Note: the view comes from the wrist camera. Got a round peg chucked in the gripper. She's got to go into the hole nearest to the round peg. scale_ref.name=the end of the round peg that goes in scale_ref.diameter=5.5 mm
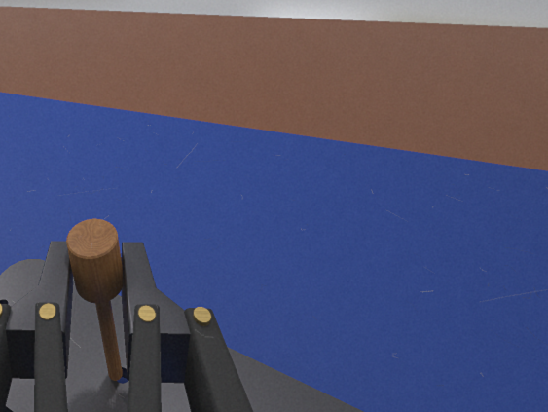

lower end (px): (115, 372)
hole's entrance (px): (122, 375)
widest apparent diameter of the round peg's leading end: 15 px
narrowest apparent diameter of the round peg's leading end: 14 px
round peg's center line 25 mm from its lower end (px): (107, 329)
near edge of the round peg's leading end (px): (115, 380)
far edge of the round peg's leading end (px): (115, 365)
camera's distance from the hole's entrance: 19.3 cm
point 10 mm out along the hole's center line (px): (121, 358)
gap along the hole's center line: 1 mm
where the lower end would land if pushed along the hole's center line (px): (115, 375)

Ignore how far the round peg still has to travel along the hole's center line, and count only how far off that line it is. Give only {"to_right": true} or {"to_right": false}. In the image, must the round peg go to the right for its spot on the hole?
{"to_right": true}

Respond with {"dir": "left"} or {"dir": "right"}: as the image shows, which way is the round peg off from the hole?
{"dir": "left"}

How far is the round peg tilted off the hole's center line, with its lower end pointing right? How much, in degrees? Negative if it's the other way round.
5

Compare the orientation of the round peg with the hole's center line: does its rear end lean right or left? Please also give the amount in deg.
5 degrees left
